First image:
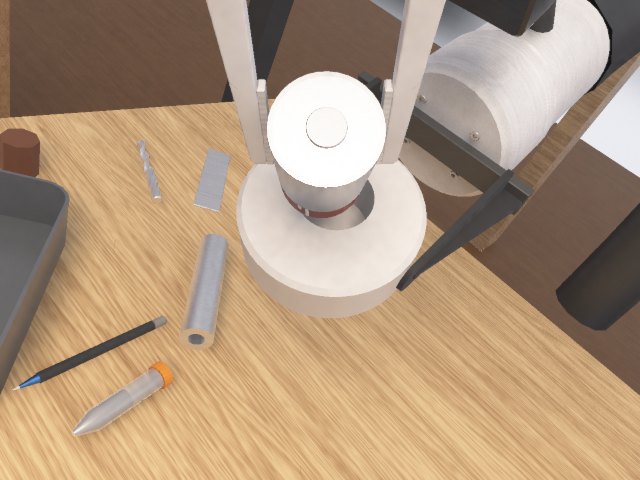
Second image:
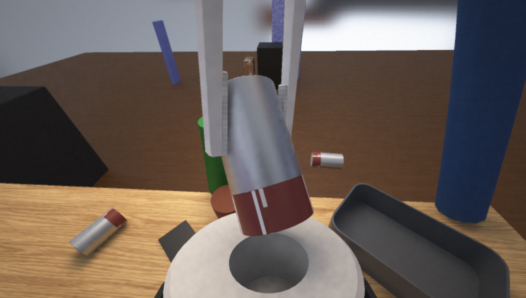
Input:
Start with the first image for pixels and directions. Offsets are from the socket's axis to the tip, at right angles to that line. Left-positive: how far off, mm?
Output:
6.5 mm
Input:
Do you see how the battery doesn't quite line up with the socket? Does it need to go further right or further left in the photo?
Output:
It needs to go further right.
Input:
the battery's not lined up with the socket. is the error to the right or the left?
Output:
to the left
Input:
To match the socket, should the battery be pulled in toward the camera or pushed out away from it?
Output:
Pushed out
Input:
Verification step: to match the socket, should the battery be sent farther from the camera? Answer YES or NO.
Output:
YES
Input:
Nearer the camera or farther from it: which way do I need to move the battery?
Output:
Farther from it.
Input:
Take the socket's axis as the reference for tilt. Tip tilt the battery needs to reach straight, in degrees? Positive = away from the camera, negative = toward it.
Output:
-22.8°
